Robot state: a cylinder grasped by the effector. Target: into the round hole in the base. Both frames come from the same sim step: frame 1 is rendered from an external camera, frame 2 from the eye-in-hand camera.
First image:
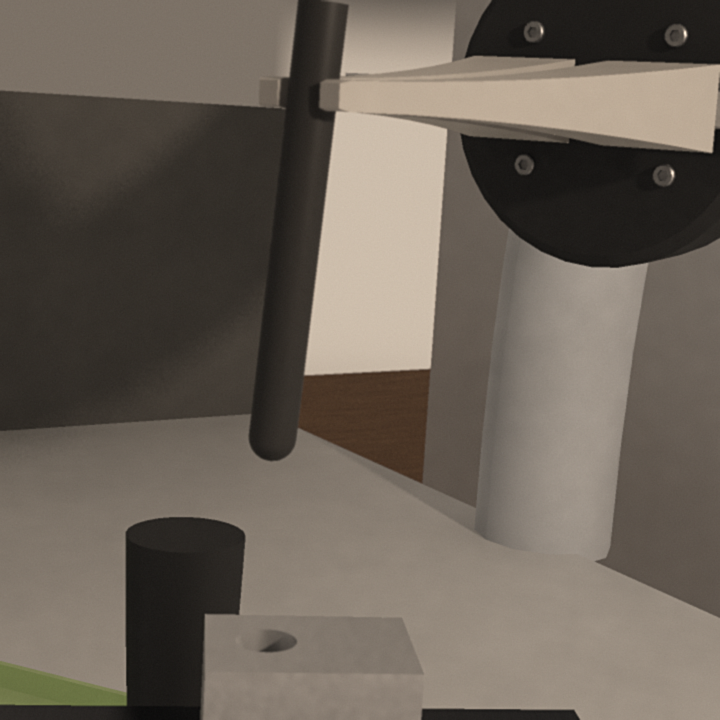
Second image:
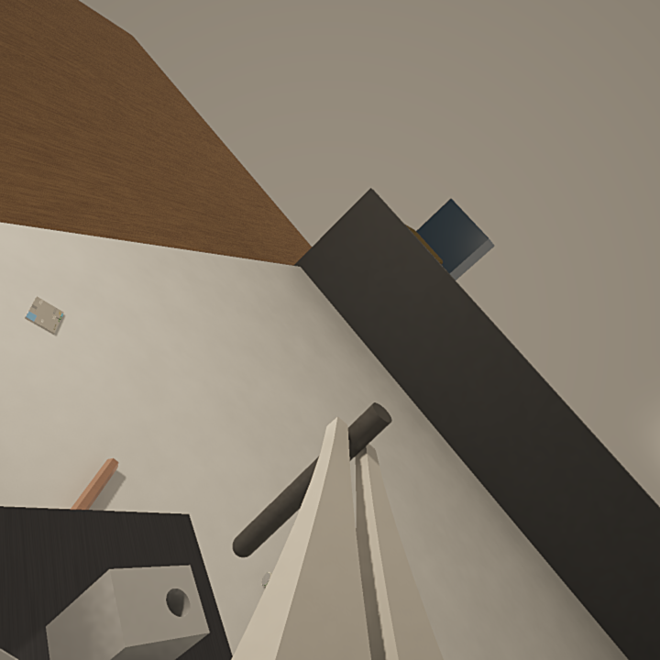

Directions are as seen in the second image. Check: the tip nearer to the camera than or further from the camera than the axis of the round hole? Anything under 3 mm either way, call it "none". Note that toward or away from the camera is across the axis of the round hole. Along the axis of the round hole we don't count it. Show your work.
The second image: tip at [237, 551], round hole at [178, 602]
The first image: tip at [269, 459], round hole at [266, 640]
Let g be the gap along the axis, d the offset away from the second image's camera, and s the offset downward in the second image
s ≈ -0.5 mm
In the second image it looks 23.8 mm out along the axis: 0.72 g + 0.7 d = 23.8
In the first image it looks 29.2 mm out along the axis: 0.93 g - 0.18 d + 0.32 s = 29.2
Solving: g = 31.8 mm, d = 1.3 mm
Answer: none

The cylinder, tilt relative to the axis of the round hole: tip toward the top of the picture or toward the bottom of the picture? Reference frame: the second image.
down
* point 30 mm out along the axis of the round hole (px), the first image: [275, 469]
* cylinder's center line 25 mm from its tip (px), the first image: [287, 312]
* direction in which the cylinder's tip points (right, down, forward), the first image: [-0.13, 0.97, 0.20]
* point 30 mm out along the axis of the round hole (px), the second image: [232, 557]
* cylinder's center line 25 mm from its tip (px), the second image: [282, 508]
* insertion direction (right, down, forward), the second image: [-0.70, 0.65, 0.29]
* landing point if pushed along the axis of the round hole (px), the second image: [179, 599]
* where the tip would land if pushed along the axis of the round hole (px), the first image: [260, 642]

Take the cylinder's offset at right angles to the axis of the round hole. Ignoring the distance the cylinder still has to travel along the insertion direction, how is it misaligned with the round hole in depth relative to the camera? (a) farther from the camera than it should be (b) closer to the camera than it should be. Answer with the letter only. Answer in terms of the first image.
b
